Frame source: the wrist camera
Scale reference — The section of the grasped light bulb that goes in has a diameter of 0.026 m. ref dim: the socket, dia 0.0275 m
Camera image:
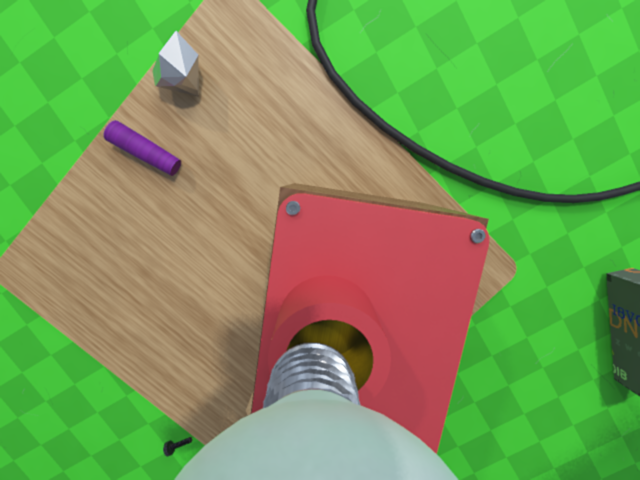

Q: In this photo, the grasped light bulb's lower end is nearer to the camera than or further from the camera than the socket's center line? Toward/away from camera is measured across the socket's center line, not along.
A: further

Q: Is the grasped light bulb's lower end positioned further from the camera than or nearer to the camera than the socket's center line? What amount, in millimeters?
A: 5.0 mm further

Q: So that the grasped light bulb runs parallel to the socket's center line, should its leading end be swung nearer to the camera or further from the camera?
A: nearer

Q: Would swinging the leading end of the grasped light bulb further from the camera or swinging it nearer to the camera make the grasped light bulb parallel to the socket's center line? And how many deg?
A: 4° nearer

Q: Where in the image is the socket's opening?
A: (329, 361)

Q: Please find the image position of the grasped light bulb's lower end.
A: (311, 380)

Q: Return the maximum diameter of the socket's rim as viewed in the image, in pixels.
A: 88

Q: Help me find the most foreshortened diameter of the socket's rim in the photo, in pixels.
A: 80

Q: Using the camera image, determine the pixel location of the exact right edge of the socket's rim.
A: (373, 360)

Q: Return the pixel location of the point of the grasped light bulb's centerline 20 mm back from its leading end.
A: (312, 425)

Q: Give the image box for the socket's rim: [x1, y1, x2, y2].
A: [285, 319, 373, 400]

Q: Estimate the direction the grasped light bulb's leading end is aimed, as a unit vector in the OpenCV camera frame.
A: [-0.02, -0.12, 0.99]

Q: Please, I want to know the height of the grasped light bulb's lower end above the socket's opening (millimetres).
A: 2.6

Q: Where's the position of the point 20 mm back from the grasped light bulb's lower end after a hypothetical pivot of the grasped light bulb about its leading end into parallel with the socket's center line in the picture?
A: (310, 430)

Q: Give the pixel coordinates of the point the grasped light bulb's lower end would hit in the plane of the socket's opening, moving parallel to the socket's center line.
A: (311, 375)

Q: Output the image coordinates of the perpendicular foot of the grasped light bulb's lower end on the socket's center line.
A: (329, 365)
